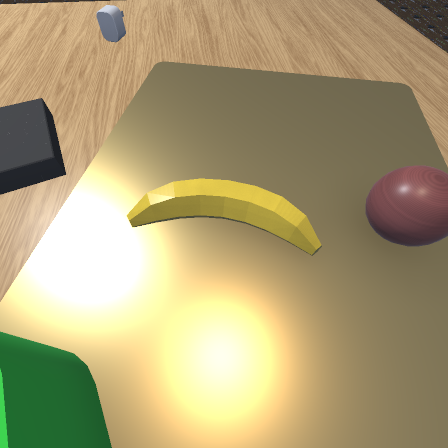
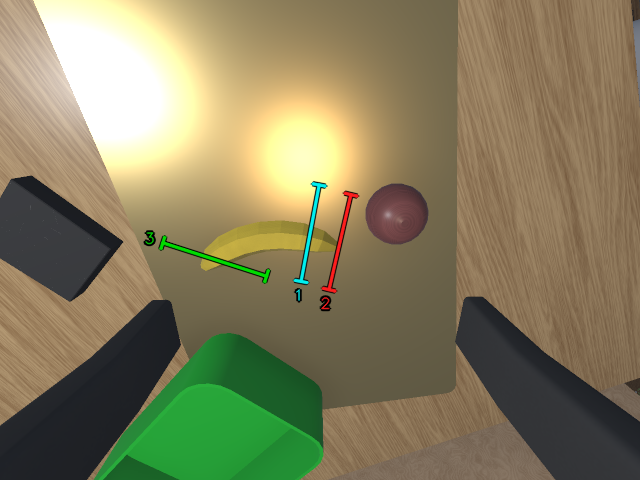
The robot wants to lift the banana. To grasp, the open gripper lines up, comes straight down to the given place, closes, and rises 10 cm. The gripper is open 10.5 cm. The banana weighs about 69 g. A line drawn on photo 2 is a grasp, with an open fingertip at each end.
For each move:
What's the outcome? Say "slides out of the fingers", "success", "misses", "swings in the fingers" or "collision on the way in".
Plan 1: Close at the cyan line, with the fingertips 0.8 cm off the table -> success
